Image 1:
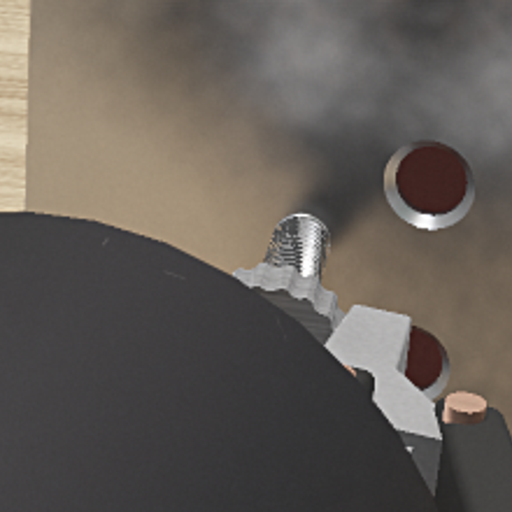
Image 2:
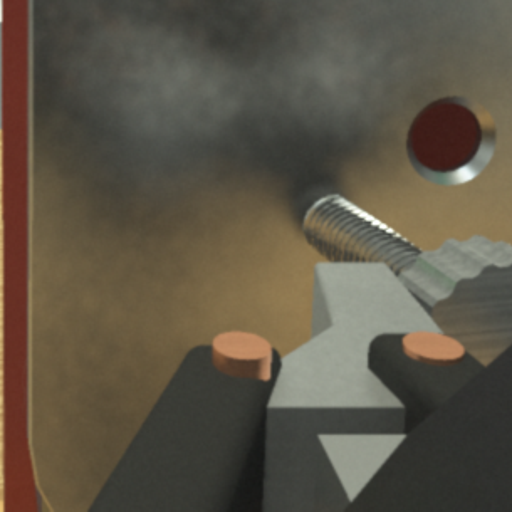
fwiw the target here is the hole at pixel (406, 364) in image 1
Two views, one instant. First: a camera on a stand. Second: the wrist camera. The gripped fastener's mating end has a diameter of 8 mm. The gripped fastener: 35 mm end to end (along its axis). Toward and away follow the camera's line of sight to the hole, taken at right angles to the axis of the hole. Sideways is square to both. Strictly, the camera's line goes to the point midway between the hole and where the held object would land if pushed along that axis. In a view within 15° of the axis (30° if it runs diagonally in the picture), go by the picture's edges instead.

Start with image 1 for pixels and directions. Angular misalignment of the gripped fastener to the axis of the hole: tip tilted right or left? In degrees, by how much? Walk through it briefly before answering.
Tip at (301, 239)
20 mm back along its center line: (282, 304)
If it were straight, that would be at (261, 300)
The difference has a component of 20.5 px right
At about 7.95 px/mm, that's 20.5 / 7.95 = 2.6 mm
Its tail end leans asin(2.6 / 20) = 7° that way, so its tip points left
Answer: 7° left
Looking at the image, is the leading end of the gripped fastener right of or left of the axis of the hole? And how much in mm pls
20.6 mm left
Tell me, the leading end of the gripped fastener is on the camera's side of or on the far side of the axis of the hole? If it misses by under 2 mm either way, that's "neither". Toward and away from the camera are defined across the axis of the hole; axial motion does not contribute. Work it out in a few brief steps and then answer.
Image 1: tip at (301, 239), hole at (406, 364)
Image 2: tip at (329, 222), hole at (437, 328)
Let g be the gap along the axis, d the offset away from image 1's camera, and s the offset to the right in image 1
s ≈ -20.6 mm
In image 1 it looks -8.6 mm out along the axis: 0.48 g + 0.87 d + 0.06 s = -8.6
In image 2 it looks -0.6 mm across the axis (right is positive): -0.91 d + 0.42 s = -0.6
Solving: g = 0.7 mm, d = -8.8 mm
Answer: Camera's side
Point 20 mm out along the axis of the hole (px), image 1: (372, 431)
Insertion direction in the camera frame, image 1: [0.25, -0.51, 0.82]
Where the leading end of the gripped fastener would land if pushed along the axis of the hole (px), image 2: (327, 221)
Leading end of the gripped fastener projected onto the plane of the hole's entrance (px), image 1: (303, 237)
